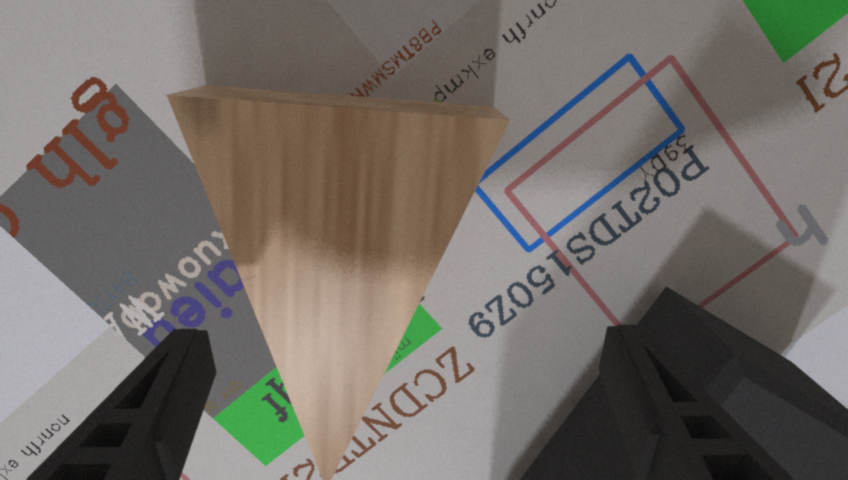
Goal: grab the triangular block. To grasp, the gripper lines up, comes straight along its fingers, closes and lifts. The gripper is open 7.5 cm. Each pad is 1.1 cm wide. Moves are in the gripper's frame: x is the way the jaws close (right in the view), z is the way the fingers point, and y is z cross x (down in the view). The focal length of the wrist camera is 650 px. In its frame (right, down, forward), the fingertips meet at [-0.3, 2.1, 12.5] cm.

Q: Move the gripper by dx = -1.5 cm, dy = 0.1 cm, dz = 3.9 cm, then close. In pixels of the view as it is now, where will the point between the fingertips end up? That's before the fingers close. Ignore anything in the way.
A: [345, 245]

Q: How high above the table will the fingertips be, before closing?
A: 1.7 cm

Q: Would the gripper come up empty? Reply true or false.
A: false
